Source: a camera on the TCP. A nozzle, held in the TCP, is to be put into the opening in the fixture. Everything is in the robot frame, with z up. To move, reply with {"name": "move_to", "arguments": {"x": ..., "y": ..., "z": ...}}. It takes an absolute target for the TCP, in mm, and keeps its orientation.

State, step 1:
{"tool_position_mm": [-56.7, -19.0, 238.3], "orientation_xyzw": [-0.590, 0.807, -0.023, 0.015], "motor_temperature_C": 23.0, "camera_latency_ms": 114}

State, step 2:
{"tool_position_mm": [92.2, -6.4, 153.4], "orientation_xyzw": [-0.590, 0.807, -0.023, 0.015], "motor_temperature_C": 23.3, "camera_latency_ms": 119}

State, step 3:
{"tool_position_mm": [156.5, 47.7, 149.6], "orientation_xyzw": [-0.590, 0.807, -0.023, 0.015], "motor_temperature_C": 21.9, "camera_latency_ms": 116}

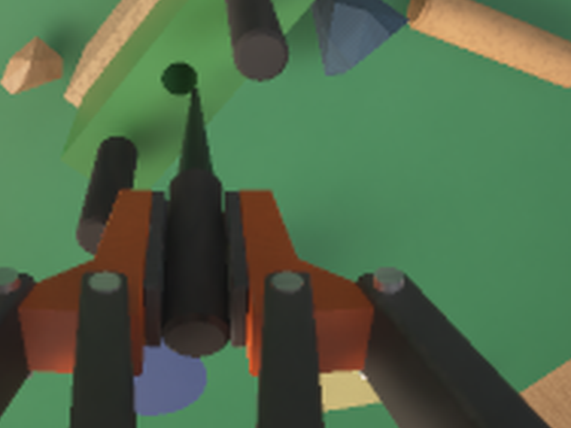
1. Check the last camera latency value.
116 ms
